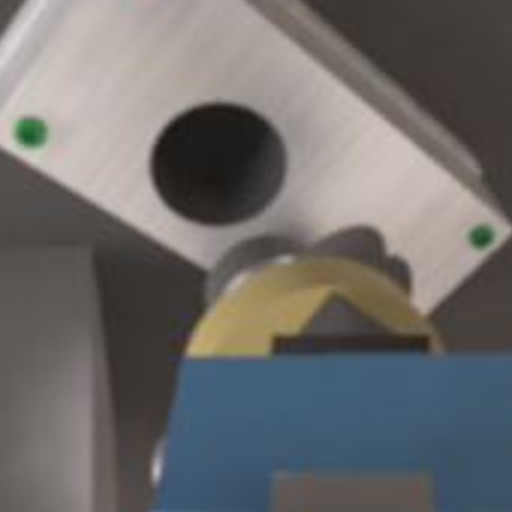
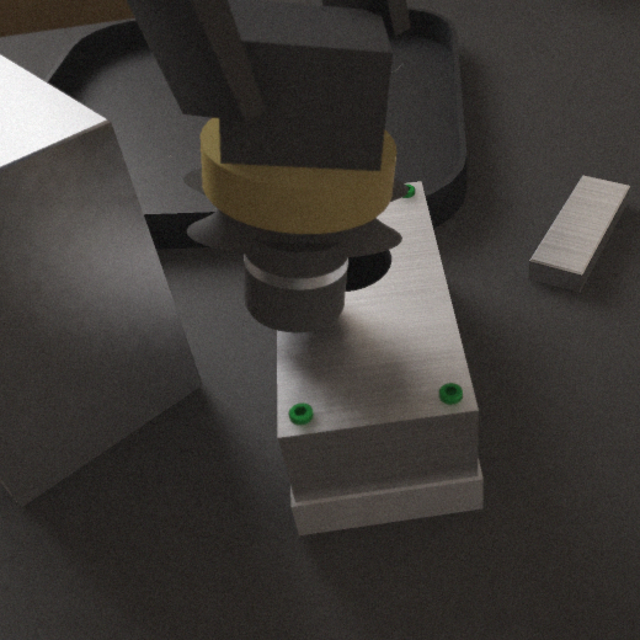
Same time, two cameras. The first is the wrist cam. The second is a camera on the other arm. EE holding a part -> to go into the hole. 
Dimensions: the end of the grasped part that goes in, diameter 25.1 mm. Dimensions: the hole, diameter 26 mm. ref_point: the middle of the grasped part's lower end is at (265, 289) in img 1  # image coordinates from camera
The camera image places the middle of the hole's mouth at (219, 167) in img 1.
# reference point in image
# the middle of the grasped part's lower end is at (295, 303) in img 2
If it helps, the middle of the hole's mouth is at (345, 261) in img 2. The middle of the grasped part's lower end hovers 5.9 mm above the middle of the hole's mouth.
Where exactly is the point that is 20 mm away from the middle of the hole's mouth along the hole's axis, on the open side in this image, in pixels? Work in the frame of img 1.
(232, 223)

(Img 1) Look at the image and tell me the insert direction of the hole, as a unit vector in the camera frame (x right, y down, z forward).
[-0.22, -0.65, 0.73]

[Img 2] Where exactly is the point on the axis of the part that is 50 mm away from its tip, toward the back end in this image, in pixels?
(301, 119)

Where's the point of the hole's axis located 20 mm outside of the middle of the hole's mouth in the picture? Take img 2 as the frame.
(337, 202)

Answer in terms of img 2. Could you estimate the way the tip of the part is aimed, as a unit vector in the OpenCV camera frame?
[-0.13, 0.78, 0.62]

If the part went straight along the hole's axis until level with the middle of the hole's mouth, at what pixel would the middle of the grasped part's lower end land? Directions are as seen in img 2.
(298, 320)

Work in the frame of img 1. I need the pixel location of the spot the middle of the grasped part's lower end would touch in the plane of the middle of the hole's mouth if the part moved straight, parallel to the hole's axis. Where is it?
(261, 273)

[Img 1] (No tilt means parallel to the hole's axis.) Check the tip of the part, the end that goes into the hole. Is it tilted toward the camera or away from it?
Away from it

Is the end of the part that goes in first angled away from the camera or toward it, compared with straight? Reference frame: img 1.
away

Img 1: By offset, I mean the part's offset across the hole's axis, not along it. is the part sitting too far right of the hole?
yes

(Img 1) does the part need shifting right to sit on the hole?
no

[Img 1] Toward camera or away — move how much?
25.7 mm toward the camera.

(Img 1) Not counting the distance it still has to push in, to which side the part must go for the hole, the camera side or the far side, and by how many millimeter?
To the camera side, 25.7 mm.

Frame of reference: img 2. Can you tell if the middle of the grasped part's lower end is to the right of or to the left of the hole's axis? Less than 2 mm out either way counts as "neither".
Left
